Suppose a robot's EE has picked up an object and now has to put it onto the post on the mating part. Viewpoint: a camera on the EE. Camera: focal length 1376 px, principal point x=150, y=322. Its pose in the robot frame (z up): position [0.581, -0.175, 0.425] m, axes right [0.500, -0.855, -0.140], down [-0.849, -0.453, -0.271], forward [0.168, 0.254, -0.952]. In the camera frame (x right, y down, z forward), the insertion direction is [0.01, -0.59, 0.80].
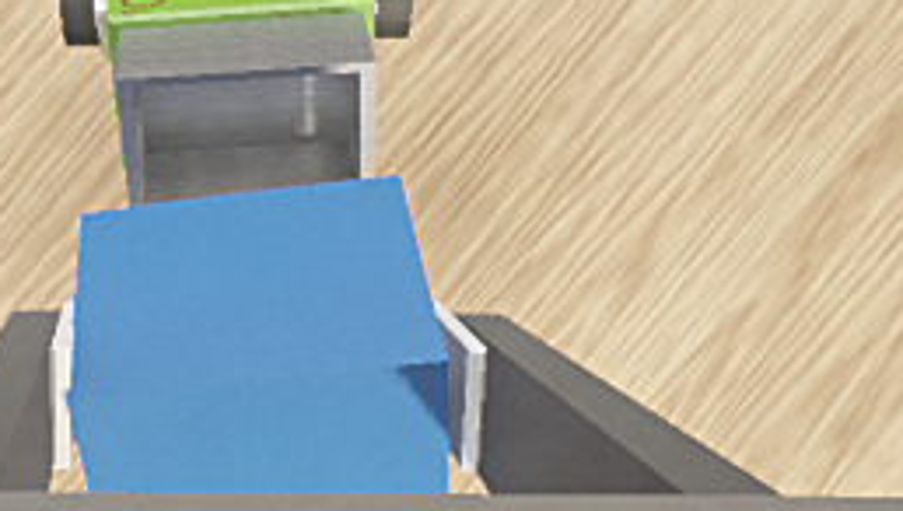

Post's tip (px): x=248, y=141
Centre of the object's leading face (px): x=249, y=275
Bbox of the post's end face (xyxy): [115, 61, 376, 215]
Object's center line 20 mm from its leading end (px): x=259, y=394
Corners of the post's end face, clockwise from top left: x=115, y=80, x=376, y=61, x=374, y=199, x=130, y=215
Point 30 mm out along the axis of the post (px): x=261, y=282
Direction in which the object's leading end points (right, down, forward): [0.00, -0.62, 0.78]
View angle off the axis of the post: 29 degrees
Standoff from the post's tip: 21.0 mm
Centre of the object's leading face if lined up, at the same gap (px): x=257, y=235
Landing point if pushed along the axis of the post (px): x=241, y=179
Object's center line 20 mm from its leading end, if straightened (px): x=258, y=388

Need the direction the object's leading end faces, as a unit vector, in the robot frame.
[0.66, 0.48, -0.58]

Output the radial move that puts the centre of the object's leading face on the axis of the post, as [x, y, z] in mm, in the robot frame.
[3.4, 0.6, 4.1]

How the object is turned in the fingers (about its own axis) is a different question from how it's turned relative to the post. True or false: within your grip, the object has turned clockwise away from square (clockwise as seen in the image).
False

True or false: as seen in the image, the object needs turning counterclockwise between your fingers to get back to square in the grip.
False

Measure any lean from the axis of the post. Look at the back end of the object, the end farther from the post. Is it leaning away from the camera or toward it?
Away

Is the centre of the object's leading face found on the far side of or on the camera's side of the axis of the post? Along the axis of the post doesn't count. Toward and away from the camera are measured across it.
Far side

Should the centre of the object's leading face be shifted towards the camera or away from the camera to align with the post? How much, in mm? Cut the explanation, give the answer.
5.2 mm towards

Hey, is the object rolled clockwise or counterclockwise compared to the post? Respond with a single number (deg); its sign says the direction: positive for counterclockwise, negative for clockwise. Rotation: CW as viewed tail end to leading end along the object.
4

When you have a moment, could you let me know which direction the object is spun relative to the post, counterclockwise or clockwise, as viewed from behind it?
Counterclockwise
